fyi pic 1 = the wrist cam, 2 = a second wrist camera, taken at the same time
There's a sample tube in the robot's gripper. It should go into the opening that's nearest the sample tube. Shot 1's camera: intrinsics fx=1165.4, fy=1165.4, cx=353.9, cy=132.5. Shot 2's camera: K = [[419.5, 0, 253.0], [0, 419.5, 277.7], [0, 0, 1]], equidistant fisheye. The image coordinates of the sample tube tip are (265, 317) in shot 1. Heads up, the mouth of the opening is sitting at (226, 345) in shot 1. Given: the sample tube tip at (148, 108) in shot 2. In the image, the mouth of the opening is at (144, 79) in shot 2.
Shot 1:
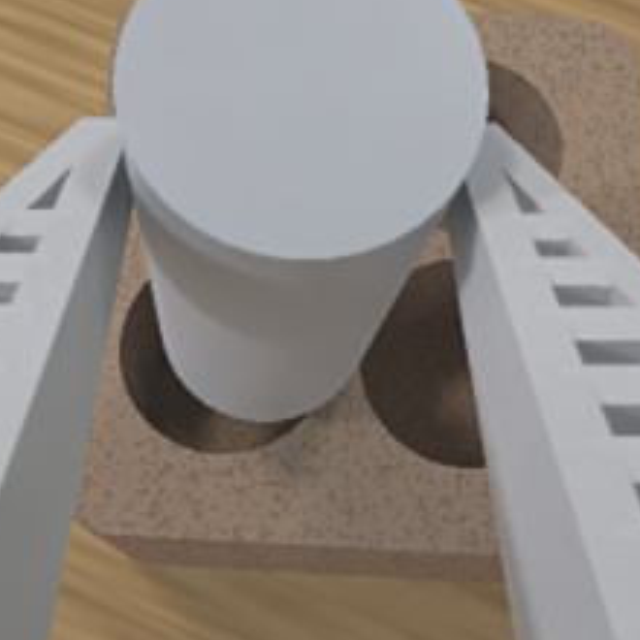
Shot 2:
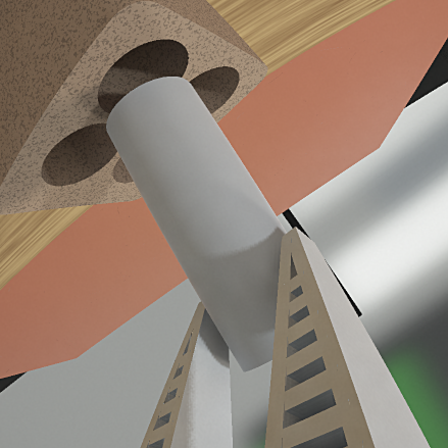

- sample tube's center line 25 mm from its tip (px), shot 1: (274, 265)
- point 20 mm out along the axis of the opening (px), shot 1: (219, 305)
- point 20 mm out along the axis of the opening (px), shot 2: (180, 128)
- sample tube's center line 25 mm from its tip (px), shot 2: (190, 177)
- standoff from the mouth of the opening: 6 mm
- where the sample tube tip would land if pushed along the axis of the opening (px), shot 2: (138, 93)
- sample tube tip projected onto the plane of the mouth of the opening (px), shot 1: (266, 329)

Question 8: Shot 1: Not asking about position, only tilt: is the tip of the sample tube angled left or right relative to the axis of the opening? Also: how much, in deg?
3 deg left

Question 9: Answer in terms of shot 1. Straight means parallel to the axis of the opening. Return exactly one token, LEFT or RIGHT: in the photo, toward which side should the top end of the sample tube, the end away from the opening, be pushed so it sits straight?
LEFT

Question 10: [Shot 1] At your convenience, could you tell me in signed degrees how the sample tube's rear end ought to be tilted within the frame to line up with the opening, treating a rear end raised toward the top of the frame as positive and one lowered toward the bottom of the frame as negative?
+2°

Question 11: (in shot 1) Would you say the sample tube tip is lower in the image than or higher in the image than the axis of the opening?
higher

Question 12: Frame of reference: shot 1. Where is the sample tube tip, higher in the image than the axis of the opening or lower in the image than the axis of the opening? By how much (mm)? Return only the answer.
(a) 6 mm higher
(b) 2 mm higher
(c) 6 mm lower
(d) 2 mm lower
b

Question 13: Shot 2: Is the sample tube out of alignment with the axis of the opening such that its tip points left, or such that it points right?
right

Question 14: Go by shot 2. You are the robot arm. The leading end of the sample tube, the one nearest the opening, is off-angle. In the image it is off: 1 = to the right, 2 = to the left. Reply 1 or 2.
1
